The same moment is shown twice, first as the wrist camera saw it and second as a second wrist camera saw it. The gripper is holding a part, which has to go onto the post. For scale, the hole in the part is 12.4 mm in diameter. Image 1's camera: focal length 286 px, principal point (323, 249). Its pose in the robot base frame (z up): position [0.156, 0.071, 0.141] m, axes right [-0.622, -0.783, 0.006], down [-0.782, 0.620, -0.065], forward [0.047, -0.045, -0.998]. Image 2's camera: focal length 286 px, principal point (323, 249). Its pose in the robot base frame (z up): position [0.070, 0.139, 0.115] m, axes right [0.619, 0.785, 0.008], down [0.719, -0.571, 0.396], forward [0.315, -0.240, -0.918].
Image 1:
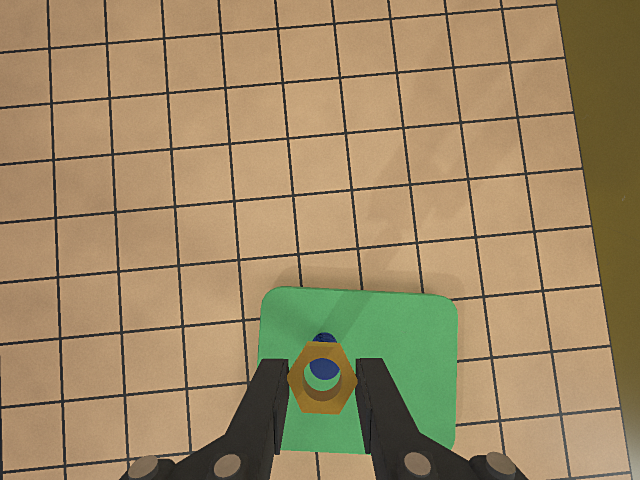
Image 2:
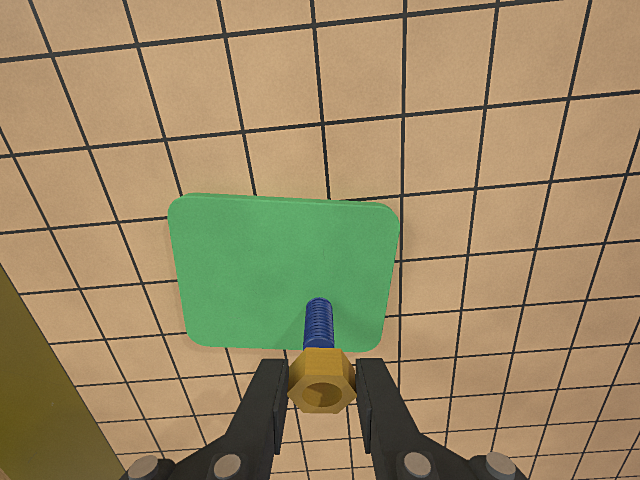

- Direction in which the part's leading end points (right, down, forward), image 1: [0.00, 0.18, 0.98]
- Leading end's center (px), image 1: (322, 371)
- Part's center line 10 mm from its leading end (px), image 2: (322, 394)
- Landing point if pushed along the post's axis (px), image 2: (321, 350)
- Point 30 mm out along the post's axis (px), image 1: (326, 403)
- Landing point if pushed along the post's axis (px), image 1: (322, 363)
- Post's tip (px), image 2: (318, 350)
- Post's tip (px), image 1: (325, 364)
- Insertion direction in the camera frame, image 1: [-0.01, 0.06, 1.00]
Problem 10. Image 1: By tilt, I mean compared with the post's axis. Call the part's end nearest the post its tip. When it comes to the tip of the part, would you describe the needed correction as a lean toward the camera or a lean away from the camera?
Toward
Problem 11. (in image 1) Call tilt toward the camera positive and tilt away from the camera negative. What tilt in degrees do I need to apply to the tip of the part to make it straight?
+6.5°
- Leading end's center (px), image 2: (321, 366)
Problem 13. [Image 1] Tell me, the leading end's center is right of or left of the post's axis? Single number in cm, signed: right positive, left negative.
-0.1
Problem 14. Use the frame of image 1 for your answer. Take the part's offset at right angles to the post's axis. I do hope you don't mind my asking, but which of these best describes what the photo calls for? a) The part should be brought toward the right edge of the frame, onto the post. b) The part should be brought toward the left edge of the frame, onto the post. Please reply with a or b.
a
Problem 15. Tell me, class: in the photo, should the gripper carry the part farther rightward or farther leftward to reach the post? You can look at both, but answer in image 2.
It should carry it farther leftward.
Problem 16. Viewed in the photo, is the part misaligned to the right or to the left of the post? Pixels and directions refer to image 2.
Right
